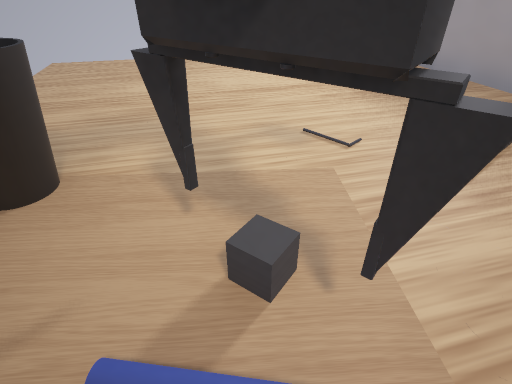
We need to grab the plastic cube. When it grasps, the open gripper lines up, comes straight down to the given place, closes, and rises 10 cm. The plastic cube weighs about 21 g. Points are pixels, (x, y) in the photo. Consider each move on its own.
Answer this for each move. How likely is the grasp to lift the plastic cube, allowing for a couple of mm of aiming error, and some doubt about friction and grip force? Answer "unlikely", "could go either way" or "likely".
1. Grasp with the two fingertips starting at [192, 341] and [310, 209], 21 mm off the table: likely
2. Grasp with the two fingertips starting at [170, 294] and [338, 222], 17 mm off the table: likely
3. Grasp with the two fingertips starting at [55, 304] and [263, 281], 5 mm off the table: unlikely
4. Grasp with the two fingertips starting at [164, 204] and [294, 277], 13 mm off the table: likely
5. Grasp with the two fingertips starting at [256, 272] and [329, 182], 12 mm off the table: unlikely
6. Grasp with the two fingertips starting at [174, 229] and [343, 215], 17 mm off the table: unlikely
